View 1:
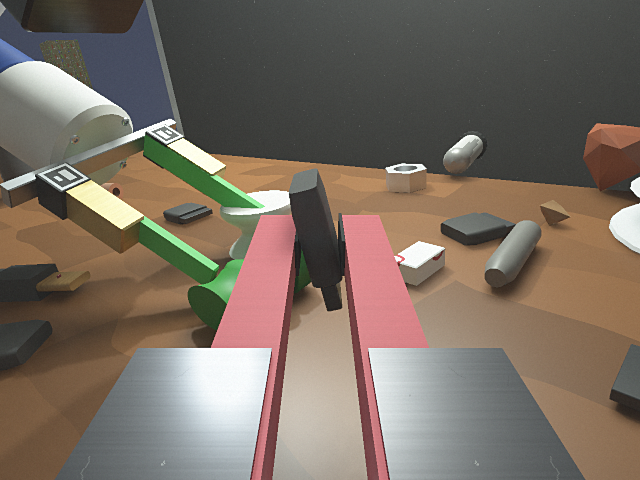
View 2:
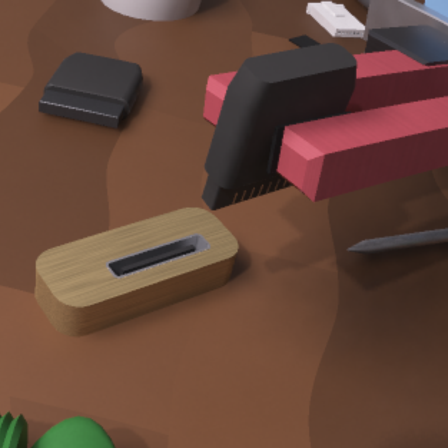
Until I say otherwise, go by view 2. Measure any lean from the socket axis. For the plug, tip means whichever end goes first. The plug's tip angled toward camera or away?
away
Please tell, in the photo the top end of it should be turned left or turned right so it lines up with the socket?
left
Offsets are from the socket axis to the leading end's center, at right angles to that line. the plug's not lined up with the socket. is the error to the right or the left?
to the right
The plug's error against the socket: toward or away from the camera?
Toward
